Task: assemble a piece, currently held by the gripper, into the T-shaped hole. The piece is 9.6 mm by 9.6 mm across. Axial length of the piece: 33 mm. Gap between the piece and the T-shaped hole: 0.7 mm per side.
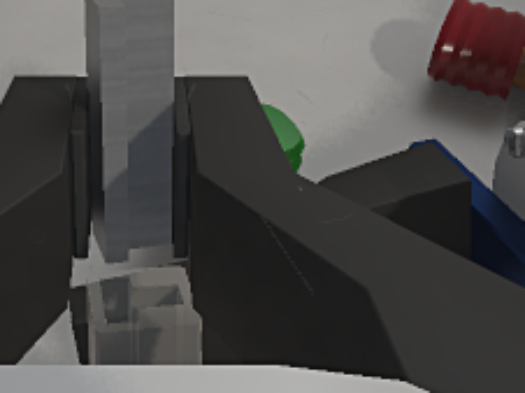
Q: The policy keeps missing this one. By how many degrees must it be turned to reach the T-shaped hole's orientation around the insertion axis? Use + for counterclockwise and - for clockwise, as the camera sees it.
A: -5.8°

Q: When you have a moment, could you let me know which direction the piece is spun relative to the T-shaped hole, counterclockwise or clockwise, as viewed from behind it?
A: Counterclockwise

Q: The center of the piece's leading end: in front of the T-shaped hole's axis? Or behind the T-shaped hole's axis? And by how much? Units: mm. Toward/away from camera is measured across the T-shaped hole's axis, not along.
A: in front, 4.4 mm

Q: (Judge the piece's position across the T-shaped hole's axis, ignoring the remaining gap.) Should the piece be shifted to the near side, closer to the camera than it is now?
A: No

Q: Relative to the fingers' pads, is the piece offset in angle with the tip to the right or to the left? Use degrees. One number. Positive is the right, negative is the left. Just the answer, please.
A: 0.6

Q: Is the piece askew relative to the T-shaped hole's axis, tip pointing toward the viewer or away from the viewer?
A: toward

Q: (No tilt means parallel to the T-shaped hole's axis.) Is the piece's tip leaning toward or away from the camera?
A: It's leaning toward the camera.
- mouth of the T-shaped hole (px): (141, 296)
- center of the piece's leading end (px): (134, 242)
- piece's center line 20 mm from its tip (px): (132, 98)
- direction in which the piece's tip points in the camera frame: [0.01, 0.94, 0.35]
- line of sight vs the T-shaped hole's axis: 55.9 degrees
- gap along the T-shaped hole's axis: 11.5 mm
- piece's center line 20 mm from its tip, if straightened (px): (133, 100)
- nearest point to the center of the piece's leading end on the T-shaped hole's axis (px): (141, 225)
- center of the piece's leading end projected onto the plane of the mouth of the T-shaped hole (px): (135, 315)
